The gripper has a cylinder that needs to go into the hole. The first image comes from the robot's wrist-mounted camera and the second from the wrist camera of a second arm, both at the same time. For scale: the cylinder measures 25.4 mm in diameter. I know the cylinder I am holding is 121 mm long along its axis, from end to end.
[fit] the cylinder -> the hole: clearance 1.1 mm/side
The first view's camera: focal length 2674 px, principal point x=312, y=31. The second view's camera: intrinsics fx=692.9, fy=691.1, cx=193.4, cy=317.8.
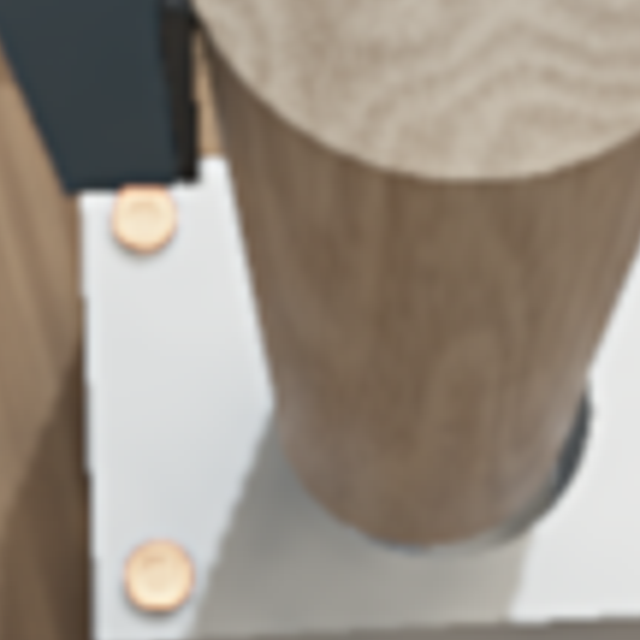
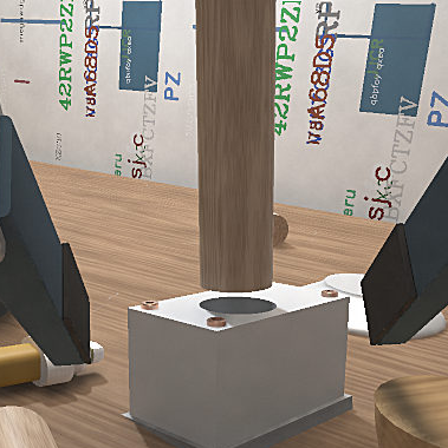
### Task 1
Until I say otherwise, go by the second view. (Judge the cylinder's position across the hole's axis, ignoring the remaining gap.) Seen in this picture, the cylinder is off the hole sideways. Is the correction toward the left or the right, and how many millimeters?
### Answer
Toward the right, 0.7 mm
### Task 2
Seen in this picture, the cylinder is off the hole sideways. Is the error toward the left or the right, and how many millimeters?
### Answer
Toward the left, 0.7 mm
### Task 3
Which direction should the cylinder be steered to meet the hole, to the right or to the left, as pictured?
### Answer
It should be steered to the right.
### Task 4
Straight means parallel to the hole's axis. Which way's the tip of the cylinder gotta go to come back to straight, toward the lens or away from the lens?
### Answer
Toward
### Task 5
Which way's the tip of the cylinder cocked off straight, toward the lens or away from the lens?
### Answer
Away
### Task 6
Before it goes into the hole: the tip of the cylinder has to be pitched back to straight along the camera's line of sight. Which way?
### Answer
Toward the lens
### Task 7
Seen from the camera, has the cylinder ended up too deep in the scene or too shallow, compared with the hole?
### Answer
Too shallow
